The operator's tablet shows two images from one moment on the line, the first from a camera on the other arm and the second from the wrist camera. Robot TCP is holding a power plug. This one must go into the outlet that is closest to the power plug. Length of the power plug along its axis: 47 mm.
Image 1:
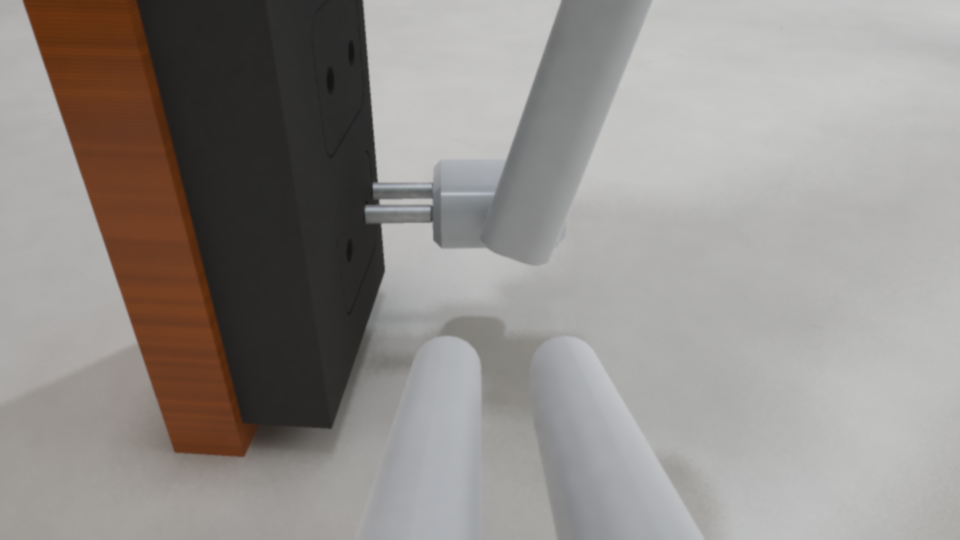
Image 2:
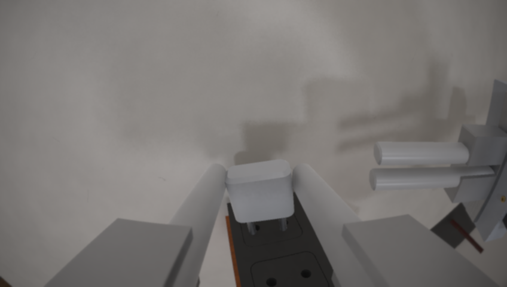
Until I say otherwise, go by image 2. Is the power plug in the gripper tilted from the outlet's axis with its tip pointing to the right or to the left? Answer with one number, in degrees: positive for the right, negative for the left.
7
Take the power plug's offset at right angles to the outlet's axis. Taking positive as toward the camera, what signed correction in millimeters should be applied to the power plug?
-7.1 mm
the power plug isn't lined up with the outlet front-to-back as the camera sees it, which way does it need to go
back, away from the camera
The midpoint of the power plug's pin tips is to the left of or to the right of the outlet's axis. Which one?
left
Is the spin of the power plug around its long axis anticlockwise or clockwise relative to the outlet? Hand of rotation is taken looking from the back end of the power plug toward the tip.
clockwise
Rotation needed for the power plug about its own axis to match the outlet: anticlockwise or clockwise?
anticlockwise
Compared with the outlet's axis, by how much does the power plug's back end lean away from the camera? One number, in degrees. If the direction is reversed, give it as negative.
-1
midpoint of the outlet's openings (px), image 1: (358, 230)
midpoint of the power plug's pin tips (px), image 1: (368, 201)
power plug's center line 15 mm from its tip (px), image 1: (428, 201)
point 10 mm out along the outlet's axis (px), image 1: (397, 232)
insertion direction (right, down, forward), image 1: [-1.00, -0.05, 0.06]
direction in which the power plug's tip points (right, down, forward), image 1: [-1.00, 0.01, -0.05]
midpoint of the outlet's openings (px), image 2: (269, 225)
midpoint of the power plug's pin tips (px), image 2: (268, 230)
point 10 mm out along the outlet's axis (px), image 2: (270, 214)
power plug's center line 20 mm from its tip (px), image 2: (263, 208)
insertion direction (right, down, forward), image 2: [0.05, 0.90, 0.43]
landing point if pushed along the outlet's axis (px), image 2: (268, 233)
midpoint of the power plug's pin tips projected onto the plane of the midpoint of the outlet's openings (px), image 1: (358, 201)
